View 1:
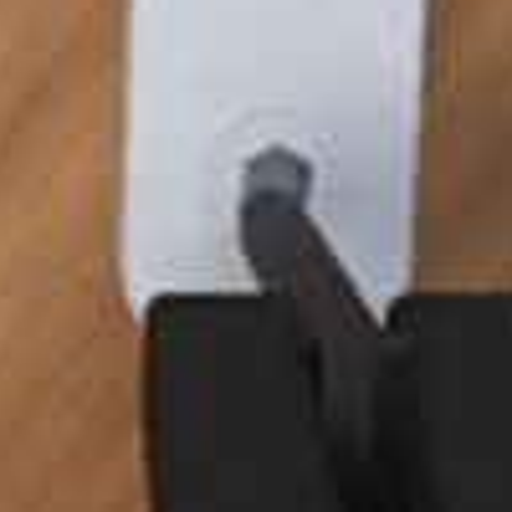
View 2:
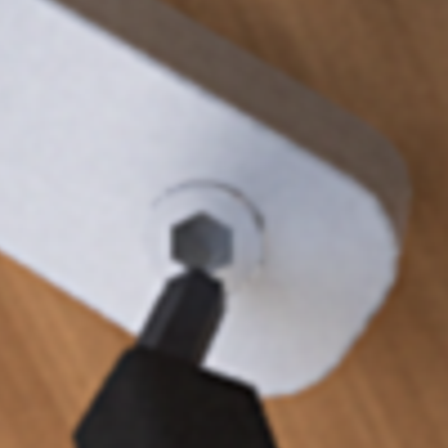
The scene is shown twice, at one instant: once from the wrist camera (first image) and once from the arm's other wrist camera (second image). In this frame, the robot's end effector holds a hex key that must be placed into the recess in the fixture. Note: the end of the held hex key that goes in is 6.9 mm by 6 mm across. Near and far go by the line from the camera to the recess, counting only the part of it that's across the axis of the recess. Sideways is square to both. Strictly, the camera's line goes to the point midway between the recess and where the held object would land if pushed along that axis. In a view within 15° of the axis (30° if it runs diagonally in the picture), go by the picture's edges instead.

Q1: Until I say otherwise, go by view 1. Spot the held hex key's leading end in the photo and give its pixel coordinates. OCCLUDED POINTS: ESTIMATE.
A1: (268, 220)

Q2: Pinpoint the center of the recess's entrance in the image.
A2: (276, 182)

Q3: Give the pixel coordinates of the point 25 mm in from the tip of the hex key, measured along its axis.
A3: (305, 287)

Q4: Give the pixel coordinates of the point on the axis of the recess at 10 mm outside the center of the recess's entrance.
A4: (290, 202)

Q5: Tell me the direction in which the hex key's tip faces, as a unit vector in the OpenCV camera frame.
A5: [0.01, -0.13, 0.99]

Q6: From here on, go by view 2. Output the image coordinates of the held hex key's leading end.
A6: (196, 294)

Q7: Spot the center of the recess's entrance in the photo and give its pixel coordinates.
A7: (201, 244)

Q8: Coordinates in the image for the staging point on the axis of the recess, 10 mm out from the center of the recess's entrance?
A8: (184, 277)

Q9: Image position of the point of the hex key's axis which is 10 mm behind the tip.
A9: (179, 332)

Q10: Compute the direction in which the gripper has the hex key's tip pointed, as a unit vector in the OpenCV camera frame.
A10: [0.36, -0.34, 0.87]

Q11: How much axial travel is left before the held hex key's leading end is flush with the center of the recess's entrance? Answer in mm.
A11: 8 mm

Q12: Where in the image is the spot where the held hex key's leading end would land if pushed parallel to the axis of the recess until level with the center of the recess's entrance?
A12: (210, 267)

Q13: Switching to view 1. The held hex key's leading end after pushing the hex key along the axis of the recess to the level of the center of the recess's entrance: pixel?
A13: (258, 203)

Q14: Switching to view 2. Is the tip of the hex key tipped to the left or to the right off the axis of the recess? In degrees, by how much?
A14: 0.6° left

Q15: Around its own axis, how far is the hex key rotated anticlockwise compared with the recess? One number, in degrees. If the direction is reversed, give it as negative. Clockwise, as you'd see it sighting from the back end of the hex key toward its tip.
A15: +1.8

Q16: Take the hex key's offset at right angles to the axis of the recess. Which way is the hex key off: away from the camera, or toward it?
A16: away

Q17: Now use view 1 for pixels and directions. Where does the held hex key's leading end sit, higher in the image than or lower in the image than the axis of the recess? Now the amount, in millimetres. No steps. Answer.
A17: 2 mm lower

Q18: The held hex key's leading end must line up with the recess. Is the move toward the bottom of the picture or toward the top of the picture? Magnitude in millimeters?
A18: 2 mm up
